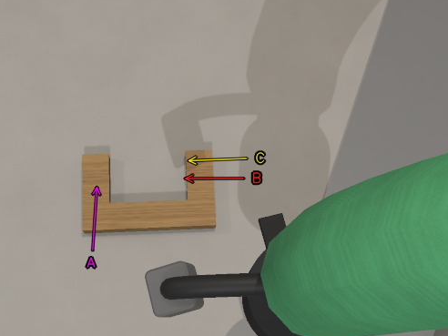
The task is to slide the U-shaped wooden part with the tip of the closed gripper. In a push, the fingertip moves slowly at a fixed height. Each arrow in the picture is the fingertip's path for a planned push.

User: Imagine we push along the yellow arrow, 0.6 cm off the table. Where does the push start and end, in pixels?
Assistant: From [246, 158] to [188, 160]

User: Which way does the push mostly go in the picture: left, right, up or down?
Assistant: left

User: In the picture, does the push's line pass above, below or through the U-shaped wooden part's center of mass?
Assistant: Above it

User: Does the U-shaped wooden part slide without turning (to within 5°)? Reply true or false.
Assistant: false
